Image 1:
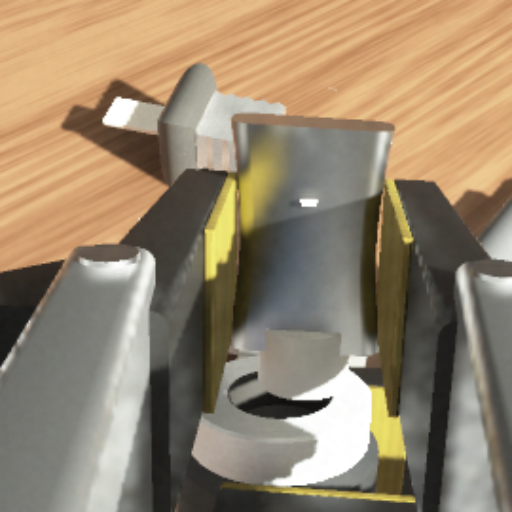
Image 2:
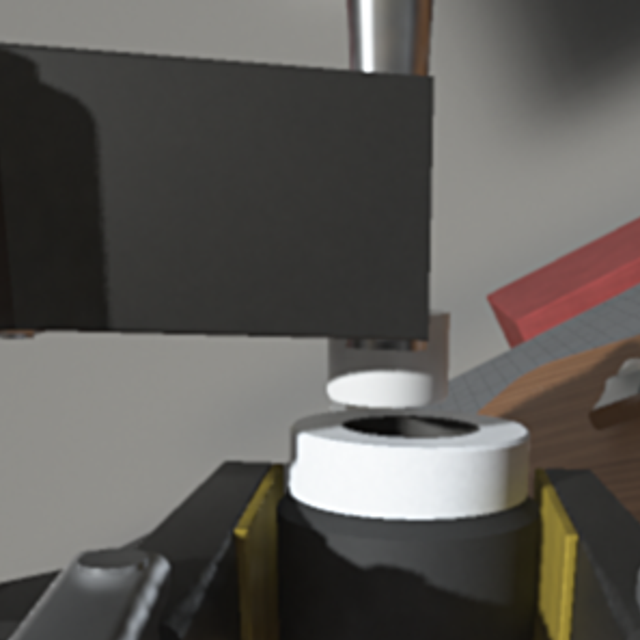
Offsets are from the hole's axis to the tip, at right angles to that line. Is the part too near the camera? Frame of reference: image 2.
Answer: Yes
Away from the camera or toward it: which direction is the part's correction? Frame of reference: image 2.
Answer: Away from the camera.
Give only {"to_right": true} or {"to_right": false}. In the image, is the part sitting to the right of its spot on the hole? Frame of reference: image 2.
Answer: {"to_right": false}
